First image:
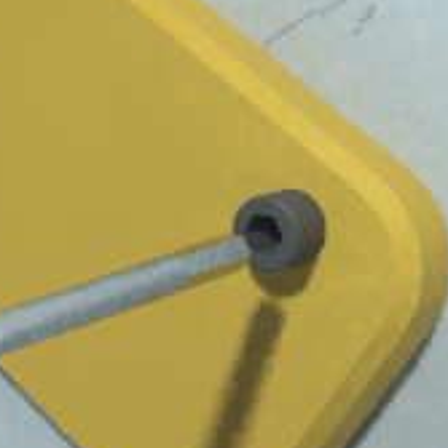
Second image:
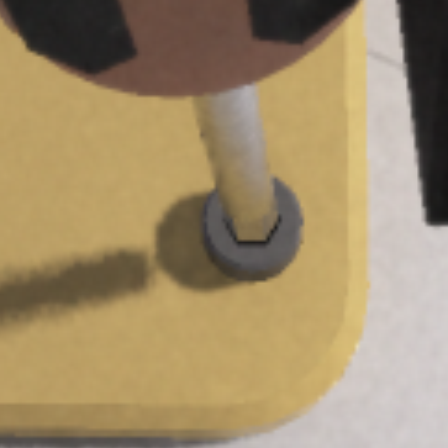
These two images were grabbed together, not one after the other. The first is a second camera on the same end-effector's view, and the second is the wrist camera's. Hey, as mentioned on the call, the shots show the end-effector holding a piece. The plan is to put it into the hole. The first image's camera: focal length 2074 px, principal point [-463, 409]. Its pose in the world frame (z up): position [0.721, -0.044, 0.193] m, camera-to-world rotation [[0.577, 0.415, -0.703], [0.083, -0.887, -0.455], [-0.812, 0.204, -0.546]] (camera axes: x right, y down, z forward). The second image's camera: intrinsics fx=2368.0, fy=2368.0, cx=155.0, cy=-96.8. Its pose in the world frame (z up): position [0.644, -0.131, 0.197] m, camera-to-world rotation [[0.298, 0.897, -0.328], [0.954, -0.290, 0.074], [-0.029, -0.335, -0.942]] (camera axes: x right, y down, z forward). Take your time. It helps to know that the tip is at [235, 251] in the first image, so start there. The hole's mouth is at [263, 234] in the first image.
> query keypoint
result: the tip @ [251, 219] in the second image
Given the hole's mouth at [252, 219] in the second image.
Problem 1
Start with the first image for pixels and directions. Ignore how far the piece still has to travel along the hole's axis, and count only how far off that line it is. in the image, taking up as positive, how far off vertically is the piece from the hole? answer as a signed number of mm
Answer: -1 mm
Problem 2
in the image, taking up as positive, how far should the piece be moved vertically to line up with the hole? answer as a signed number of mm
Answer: +1 mm
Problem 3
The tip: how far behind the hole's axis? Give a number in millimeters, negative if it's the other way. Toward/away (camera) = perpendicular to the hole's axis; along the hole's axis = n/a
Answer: -1
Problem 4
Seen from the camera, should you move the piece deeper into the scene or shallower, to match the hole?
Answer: Deeper
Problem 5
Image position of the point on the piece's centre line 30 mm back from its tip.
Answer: [30, 322]
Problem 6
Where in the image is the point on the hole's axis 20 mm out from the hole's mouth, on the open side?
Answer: [133, 267]
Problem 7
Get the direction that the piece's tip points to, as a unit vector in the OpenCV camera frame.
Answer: [0.81, -0.26, 0.53]
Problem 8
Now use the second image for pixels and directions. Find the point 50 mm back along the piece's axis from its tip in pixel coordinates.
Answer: [215, 59]
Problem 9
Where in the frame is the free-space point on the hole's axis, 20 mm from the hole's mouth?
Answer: [254, 160]
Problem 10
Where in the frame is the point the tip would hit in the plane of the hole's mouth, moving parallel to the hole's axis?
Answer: [251, 234]
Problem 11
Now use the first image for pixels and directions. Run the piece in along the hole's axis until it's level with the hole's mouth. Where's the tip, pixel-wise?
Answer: [270, 242]
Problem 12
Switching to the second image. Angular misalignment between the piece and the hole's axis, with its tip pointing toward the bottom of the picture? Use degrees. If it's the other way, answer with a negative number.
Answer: -2
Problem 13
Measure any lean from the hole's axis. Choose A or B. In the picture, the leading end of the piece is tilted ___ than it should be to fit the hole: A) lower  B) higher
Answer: B
